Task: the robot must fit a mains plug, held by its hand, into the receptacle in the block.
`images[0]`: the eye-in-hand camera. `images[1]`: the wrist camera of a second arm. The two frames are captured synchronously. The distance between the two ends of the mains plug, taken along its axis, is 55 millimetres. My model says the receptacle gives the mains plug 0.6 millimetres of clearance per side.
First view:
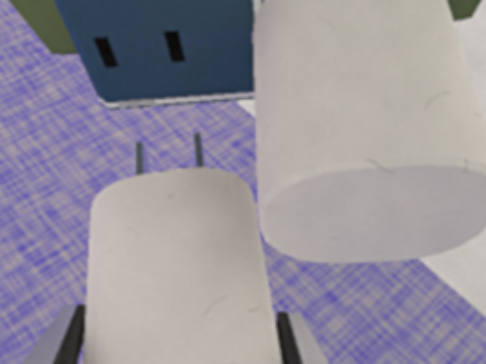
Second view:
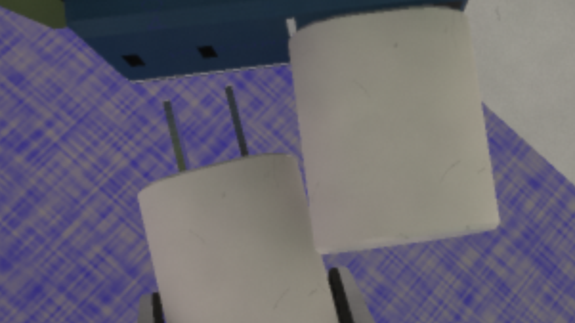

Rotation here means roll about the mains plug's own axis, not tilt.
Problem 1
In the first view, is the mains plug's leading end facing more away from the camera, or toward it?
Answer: away
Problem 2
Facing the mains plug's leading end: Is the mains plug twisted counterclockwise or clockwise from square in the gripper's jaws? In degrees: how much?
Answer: 11 degrees clockwise
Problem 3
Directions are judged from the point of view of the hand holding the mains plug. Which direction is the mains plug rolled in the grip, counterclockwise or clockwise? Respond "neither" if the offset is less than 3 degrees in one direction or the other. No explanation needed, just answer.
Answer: counterclockwise
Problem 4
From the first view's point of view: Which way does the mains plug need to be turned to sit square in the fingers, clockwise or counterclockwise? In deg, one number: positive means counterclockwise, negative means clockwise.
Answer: -11
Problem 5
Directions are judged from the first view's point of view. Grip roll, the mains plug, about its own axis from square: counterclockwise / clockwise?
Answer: counterclockwise
